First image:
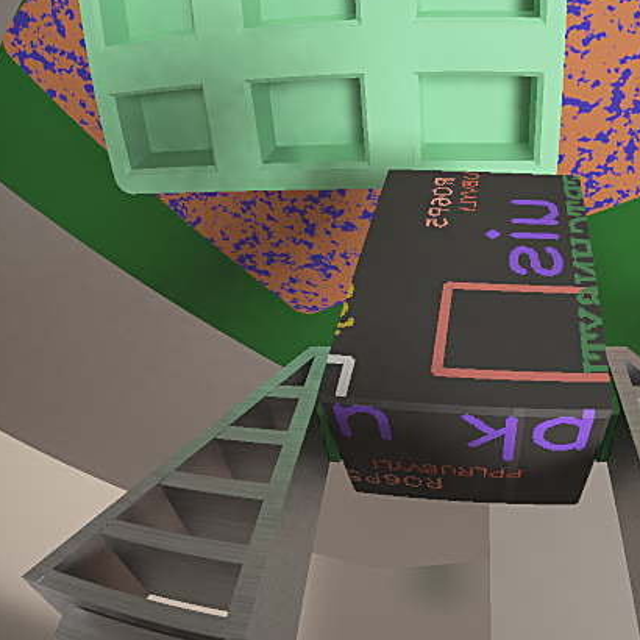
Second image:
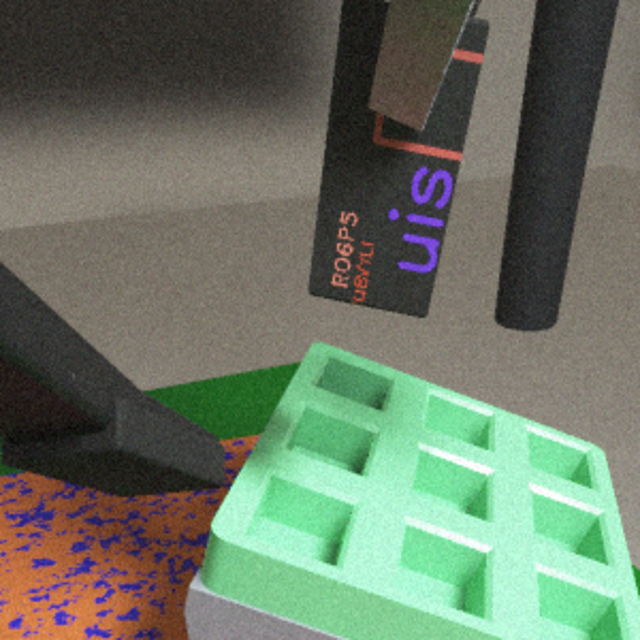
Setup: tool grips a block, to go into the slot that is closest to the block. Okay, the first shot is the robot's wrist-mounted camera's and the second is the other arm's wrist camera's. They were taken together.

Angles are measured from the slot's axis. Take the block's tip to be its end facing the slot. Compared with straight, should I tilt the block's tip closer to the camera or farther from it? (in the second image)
Farther from the camera.
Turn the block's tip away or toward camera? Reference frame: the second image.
away
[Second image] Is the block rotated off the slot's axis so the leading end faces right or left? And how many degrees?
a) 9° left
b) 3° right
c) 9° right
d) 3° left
c
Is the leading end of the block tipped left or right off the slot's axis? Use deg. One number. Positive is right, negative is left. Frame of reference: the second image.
9
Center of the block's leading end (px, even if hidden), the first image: (482, 227)
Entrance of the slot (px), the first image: (478, 120)
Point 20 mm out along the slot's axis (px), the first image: (479, 140)
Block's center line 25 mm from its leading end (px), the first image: (476, 308)
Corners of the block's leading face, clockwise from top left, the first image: (393, 170), (574, 176), (561, 278), (403, 271)
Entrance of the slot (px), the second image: (303, 514)
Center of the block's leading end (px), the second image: (375, 290)
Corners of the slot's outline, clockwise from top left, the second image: (273, 470), (355, 500), (337, 563), (244, 530)
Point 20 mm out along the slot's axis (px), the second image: (319, 465)
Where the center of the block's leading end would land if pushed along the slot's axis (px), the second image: (303, 514)
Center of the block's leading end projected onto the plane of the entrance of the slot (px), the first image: (477, 121)
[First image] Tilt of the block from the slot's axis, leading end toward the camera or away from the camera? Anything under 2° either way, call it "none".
Toward
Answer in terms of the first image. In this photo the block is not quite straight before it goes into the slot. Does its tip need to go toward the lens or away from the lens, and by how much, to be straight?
Away from the lens, 9°
